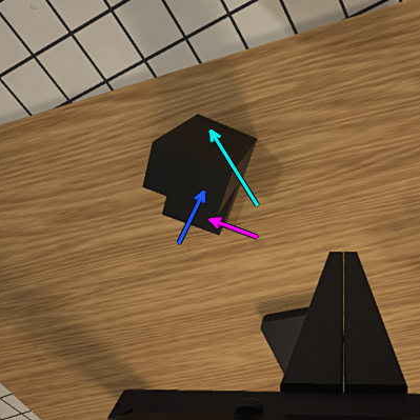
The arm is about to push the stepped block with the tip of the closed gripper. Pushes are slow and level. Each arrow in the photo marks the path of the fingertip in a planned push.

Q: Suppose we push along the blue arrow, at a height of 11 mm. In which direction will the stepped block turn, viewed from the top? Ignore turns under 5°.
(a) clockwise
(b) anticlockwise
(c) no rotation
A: c
